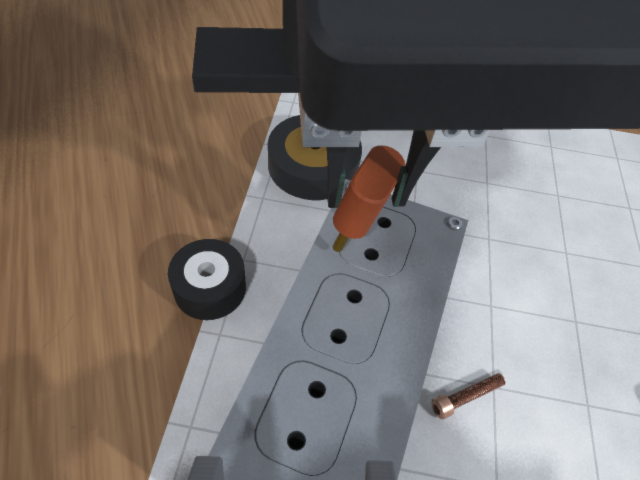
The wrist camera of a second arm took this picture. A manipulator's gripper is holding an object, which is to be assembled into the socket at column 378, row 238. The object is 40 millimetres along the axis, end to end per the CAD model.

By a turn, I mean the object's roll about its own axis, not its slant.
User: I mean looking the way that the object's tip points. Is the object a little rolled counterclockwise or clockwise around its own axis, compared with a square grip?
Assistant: clockwise
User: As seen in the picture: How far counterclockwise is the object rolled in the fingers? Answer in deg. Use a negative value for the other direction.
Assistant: -30
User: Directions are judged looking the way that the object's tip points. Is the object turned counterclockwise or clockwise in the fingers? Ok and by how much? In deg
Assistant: 30 degrees clockwise
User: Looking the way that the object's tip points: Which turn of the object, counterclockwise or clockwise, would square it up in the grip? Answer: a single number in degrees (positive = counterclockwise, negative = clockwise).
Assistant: 30
